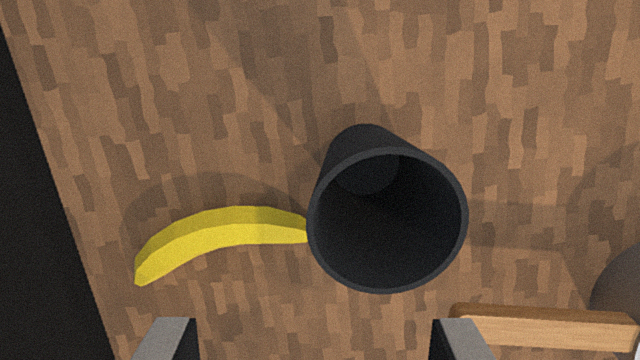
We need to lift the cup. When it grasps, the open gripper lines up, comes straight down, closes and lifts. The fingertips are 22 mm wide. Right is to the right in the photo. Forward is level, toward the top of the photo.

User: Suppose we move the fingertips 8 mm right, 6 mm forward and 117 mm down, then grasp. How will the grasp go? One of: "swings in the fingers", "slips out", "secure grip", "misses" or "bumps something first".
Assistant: secure grip
